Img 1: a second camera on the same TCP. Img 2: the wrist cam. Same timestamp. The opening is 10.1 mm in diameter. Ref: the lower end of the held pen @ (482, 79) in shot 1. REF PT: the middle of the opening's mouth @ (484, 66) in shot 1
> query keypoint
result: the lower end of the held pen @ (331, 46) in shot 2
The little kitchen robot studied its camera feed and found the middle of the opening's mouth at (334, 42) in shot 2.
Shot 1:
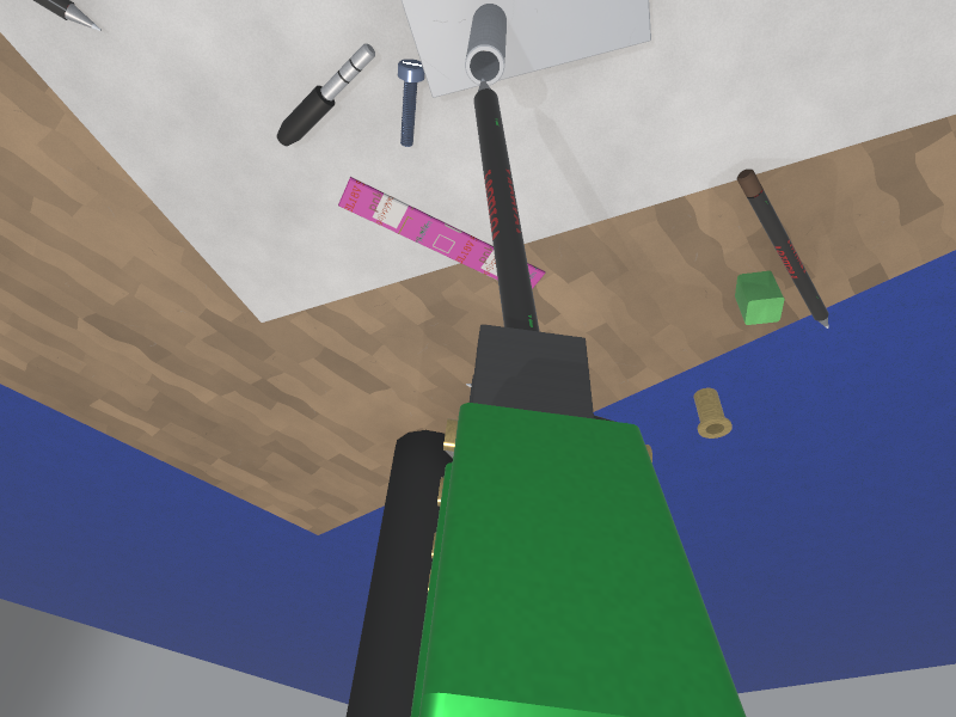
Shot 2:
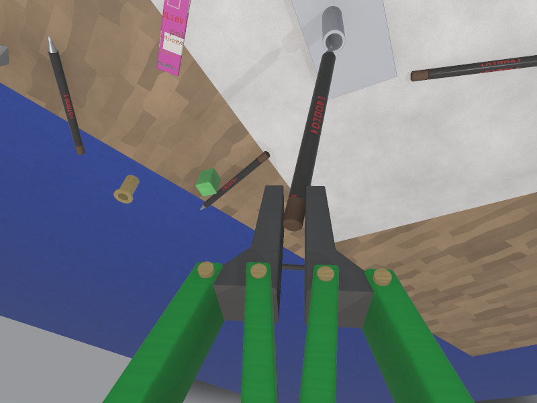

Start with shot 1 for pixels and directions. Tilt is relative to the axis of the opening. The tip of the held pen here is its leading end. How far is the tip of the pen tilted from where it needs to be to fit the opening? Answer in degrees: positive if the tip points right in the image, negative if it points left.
-8°
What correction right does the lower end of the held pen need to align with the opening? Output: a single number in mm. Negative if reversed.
+0.2
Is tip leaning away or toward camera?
toward
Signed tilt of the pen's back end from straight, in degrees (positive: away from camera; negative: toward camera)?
+8°
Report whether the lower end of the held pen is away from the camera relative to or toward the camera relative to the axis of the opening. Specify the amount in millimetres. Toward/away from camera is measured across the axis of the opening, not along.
Away, 1.8 mm
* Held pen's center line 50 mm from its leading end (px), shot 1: (497, 176)
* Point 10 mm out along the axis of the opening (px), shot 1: (483, 78)
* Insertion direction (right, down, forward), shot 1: [0.06, -0.72, 0.69]
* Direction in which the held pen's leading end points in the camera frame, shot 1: [-0.07, -0.81, 0.58]
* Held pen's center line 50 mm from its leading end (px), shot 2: (319, 101)
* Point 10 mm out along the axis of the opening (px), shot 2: (334, 49)
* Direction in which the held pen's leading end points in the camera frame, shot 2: [0.23, -0.80, 0.55]
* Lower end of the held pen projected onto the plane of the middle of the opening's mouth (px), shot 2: (330, 41)
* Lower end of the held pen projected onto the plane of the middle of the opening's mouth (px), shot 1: (483, 71)
